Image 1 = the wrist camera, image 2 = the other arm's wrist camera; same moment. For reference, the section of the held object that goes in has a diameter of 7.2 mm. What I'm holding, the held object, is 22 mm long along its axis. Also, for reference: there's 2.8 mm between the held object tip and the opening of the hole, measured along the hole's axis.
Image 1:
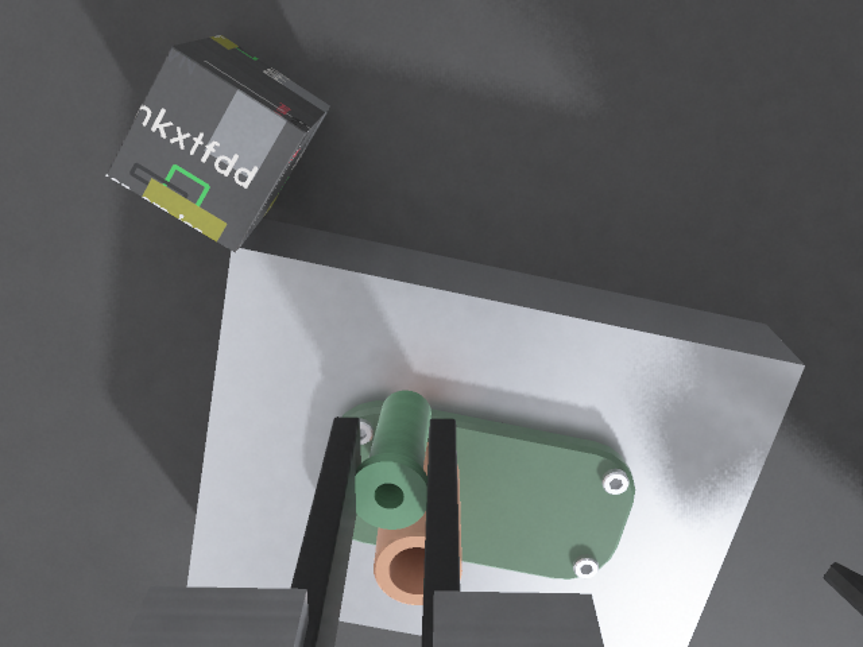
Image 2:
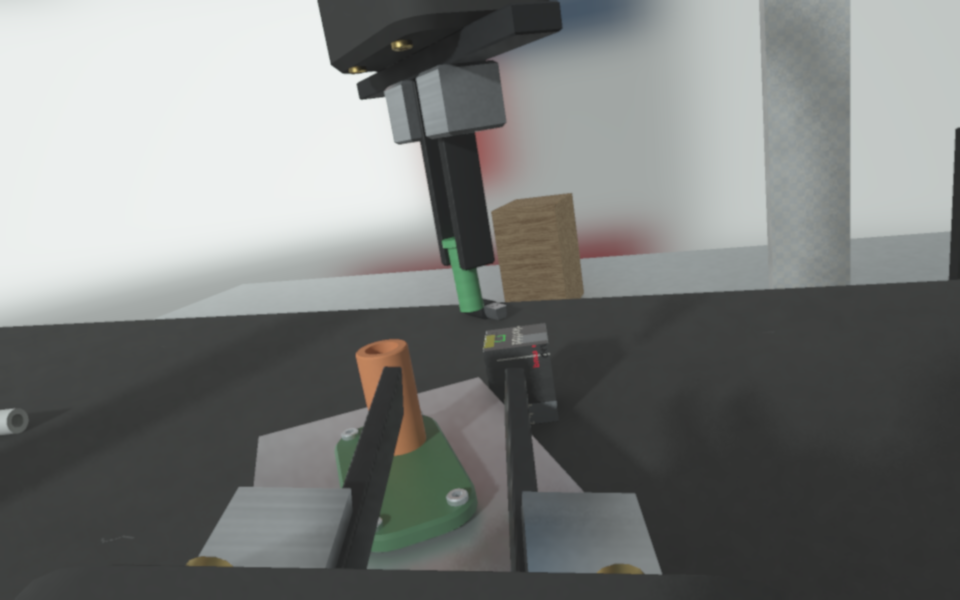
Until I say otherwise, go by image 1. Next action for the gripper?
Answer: Swing the held object's back end 3° to the right, pivoting on its tip. Move the held object 3 mm to the right and 30 mm further from the camera. Then slide it straight in.
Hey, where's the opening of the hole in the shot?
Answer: [417, 571]
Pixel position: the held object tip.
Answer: [406, 412]
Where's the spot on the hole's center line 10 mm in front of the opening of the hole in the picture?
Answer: [415, 613]
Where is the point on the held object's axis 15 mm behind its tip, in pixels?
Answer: [395, 467]
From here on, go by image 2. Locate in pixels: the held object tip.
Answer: [472, 308]
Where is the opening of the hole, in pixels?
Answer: [381, 348]
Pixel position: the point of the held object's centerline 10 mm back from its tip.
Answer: [466, 276]
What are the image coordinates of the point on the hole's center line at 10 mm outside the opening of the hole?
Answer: [374, 313]
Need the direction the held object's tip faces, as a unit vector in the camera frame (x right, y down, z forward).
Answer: [0.19, 0.96, 0.21]
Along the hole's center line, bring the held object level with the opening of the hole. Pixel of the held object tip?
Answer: [473, 317]
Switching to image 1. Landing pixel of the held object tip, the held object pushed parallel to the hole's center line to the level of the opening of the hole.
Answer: [407, 403]
